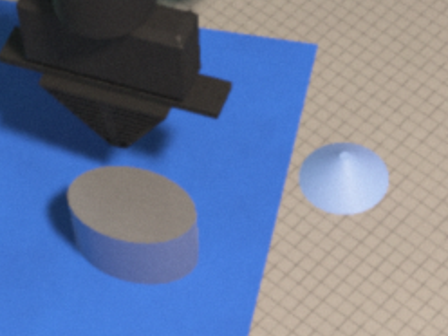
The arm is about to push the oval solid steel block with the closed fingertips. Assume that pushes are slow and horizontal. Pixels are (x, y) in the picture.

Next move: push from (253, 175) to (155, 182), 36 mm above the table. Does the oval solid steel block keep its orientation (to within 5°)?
No
